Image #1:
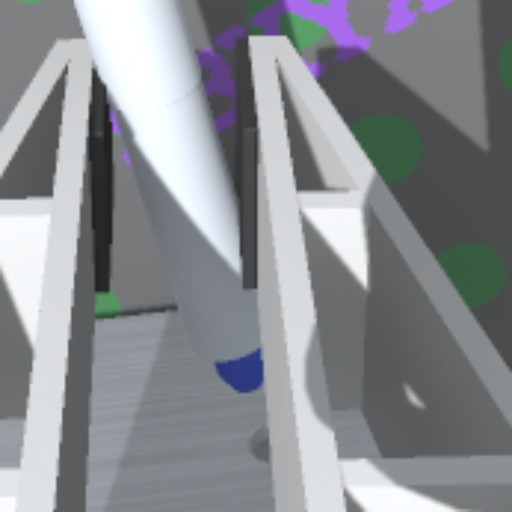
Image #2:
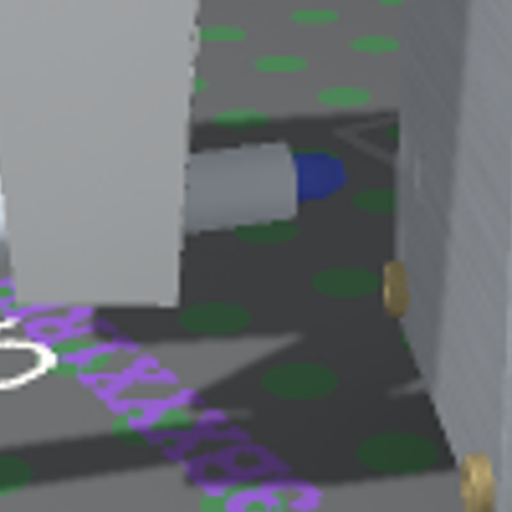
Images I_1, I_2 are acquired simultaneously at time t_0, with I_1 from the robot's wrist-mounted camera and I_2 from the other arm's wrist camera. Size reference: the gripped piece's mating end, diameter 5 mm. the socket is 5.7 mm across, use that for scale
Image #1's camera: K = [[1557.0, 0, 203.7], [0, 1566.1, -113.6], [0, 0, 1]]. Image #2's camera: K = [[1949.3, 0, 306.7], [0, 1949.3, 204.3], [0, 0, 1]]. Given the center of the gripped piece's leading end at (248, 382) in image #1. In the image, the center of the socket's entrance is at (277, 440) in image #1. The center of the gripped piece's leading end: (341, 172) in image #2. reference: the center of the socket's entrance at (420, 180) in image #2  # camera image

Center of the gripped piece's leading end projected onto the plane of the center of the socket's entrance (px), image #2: (424, 168)
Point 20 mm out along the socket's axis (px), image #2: (238, 189)
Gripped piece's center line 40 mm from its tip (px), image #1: (130, 11)
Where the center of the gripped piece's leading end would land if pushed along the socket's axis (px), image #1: (259, 458)
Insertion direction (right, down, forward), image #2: [0.99, -0.05, 0.12]
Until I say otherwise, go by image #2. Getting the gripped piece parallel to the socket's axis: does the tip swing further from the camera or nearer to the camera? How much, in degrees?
Nearer, 6.9 deg
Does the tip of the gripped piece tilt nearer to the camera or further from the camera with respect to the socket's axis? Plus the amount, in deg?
Further, 6.9 deg
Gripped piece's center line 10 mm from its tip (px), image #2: (250, 185)
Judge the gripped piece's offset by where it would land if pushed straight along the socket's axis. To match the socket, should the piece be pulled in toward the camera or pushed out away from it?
Pushed out
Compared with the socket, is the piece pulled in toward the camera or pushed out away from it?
Pulled in
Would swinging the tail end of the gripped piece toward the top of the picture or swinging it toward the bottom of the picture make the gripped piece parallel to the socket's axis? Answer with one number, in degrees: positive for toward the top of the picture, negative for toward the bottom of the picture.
4.9
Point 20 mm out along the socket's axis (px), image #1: (255, 271)
